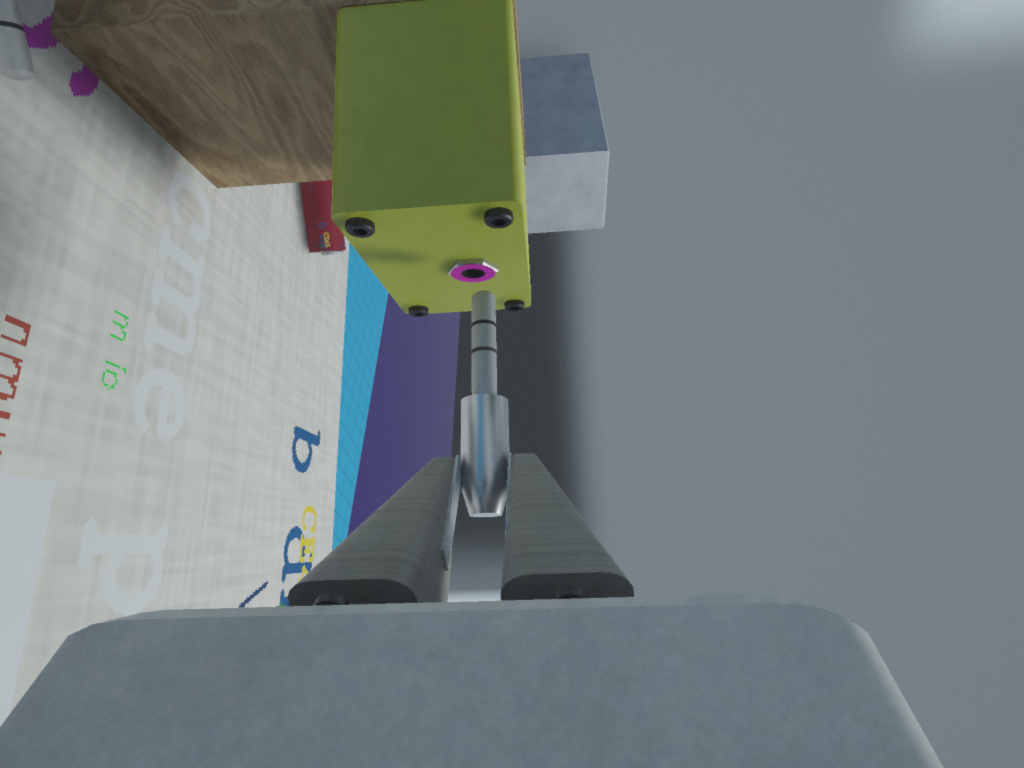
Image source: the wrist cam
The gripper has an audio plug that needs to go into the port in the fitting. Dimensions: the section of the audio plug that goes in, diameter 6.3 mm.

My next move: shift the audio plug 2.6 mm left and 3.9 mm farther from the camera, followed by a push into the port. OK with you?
No. Swing the audio plug's tail end 8° farther from the camera, pivoting on its tip. Then make that move, and slide it straight in.

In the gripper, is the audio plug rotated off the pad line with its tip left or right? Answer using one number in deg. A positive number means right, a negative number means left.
0

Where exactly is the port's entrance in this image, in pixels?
(473, 273)

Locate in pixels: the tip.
(483, 294)

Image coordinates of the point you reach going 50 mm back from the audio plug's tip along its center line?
(485, 482)

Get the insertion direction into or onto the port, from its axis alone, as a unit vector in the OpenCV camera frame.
[-0.04, -0.98, 0.20]

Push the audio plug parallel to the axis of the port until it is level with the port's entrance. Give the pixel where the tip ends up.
(482, 267)

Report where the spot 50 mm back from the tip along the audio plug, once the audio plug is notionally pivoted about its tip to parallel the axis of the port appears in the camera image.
(489, 484)

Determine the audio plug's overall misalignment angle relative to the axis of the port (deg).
8°
